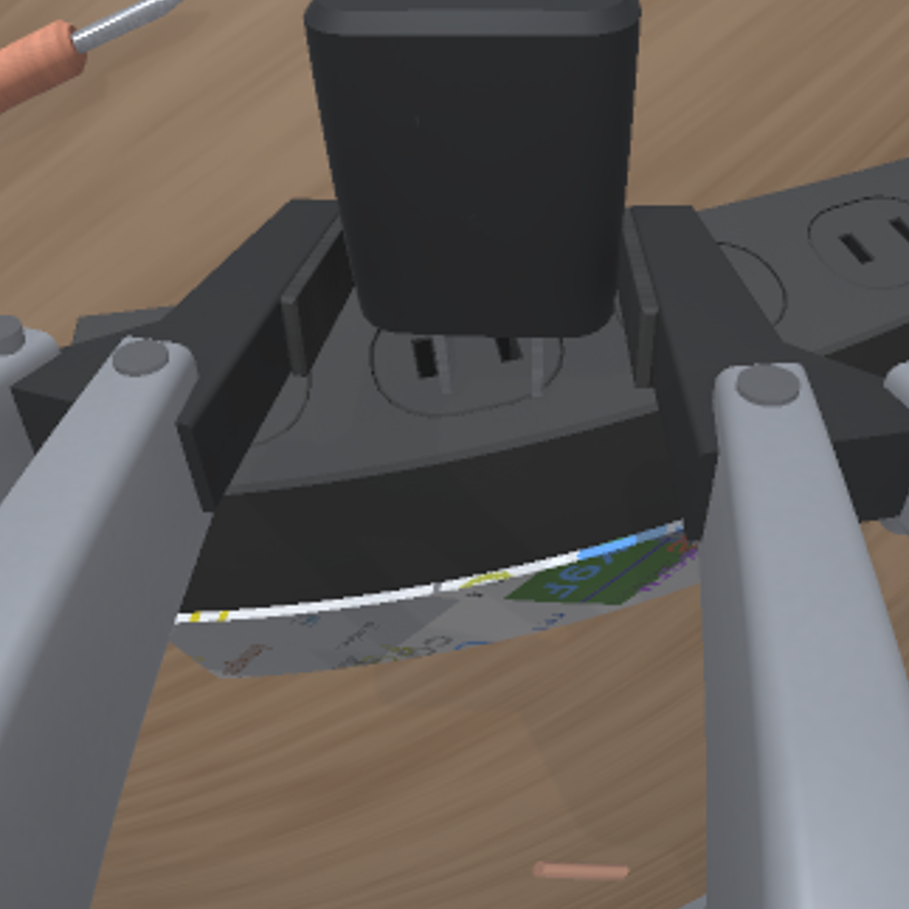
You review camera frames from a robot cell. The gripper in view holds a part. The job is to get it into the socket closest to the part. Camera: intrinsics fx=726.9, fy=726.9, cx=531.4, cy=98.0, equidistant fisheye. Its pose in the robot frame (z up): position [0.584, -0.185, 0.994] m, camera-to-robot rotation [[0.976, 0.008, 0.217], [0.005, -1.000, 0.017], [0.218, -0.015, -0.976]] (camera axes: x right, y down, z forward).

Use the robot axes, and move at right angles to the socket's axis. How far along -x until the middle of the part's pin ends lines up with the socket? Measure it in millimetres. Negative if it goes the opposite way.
3

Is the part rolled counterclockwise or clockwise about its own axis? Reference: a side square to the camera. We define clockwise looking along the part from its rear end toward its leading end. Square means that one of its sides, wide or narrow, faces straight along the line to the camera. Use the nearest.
clockwise

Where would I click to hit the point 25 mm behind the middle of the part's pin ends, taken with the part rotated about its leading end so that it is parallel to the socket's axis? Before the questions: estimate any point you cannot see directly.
(481, 257)

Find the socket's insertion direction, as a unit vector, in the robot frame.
[0.14, -0.85, -0.51]

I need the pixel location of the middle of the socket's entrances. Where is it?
(466, 349)

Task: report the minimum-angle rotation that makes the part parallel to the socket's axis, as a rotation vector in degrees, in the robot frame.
[-1, -1, 1]

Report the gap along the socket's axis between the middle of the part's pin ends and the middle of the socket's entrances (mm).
2 mm

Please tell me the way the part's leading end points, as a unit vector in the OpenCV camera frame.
[0.00, 0.85, 0.52]

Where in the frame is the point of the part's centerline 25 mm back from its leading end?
(485, 258)

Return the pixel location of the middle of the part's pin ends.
(493, 380)

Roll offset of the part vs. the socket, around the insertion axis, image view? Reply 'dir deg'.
cw 17

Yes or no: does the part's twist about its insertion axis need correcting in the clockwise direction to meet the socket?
No

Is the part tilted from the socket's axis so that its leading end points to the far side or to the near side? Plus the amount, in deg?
far side, 1°

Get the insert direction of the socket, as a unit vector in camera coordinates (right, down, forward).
[0.02, 0.86, 0.51]

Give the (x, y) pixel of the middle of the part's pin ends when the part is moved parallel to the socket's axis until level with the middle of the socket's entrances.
(493, 386)

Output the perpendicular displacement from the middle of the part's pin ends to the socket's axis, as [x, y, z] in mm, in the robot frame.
[-3.1, 3.7, -7.0]

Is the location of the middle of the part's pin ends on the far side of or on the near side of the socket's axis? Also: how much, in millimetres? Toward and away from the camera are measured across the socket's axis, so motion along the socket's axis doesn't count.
near side, 8 mm
